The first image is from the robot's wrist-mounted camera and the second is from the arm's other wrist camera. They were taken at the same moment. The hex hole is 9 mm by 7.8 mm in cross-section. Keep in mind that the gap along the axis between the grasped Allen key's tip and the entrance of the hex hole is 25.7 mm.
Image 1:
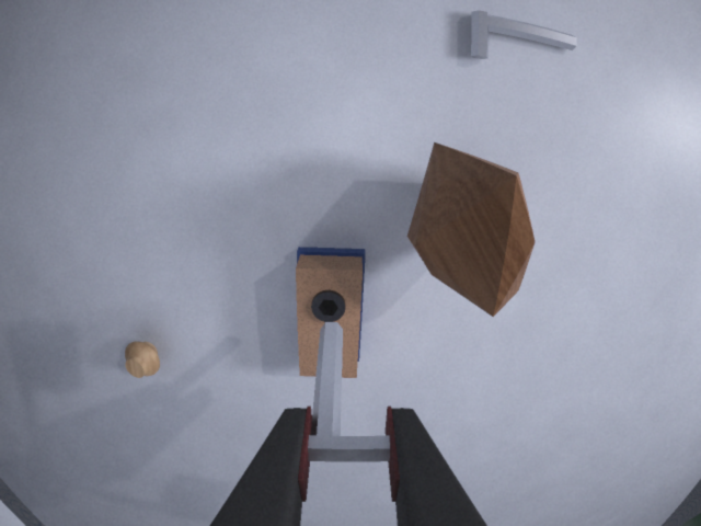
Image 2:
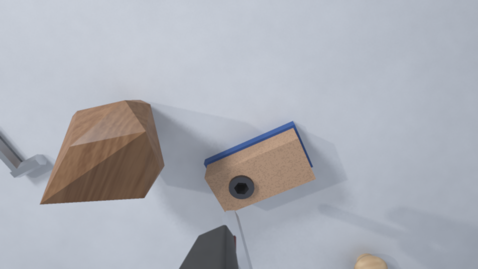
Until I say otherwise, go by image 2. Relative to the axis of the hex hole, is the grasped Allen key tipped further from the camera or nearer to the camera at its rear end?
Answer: nearer
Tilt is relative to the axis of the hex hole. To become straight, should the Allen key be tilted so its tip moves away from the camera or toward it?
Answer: It should be tilted so its tip moves toward the camera.
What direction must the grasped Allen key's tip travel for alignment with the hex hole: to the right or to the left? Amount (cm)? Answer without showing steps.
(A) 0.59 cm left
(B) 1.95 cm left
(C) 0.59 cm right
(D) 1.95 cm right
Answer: C
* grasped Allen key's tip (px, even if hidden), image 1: (331, 328)
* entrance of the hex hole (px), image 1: (328, 307)
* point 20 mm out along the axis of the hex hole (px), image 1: (325, 331)
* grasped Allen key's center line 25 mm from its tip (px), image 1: (328, 379)
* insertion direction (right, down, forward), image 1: [0.00, -0.37, 0.93]
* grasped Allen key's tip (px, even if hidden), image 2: (230, 216)
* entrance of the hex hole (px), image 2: (241, 188)
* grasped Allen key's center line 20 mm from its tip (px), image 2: (235, 241)
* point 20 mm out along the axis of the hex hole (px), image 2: (241, 209)
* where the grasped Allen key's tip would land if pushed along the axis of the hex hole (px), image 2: (231, 188)
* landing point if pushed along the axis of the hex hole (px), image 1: (334, 297)
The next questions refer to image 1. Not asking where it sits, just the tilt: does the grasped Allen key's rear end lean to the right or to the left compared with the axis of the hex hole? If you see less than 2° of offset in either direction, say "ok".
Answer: ok
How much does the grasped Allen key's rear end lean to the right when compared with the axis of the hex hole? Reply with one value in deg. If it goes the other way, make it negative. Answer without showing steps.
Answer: 1
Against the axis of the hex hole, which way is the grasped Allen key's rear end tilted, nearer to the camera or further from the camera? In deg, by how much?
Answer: further, 10°
